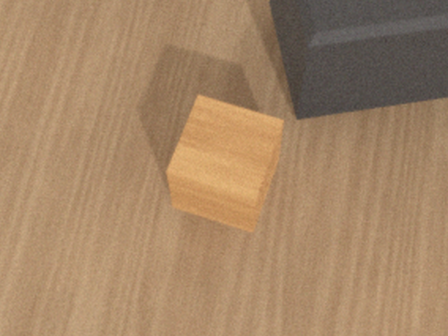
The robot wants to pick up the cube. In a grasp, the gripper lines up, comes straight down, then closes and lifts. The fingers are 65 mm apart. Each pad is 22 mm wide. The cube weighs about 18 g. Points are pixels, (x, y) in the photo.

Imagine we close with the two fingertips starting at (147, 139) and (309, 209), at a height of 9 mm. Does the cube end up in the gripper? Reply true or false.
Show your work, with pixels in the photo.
Way in: clear.
The fingers overlap it by 22 mm from their tips.
Width at the pads: 33 mm
Once gripped, the pads press on it head-on.
Weight: about 18 g
Center of mass: (226, 165), 0 mm horizontally from the middle of where it's gripped
The pads can hold that.
Answer: true
